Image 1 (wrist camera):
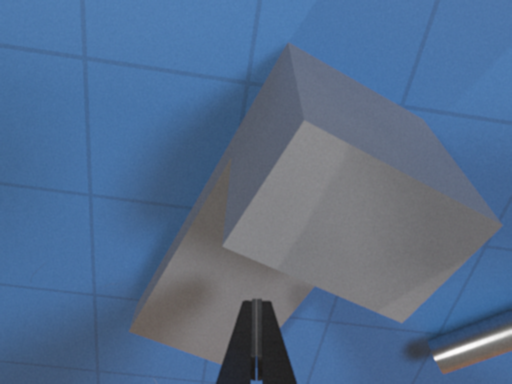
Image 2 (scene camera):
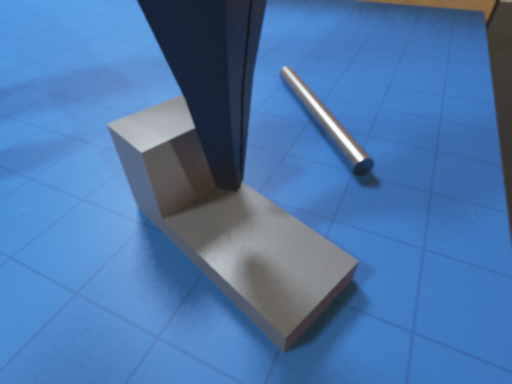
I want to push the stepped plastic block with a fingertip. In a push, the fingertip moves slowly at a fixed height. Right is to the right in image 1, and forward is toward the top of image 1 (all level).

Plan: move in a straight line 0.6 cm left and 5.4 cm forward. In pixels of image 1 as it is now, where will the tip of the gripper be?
[235, 164]

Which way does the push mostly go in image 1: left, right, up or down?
up

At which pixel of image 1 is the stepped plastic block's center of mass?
[292, 216]

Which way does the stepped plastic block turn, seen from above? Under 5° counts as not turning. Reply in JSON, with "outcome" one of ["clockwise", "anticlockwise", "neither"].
{"outcome": "clockwise"}

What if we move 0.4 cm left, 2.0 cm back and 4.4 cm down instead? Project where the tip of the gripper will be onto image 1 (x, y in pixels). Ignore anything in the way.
[247, 266]

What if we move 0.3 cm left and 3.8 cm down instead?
[249, 239]

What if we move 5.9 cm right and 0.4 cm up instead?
[441, 320]

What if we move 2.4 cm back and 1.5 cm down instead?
[256, 324]
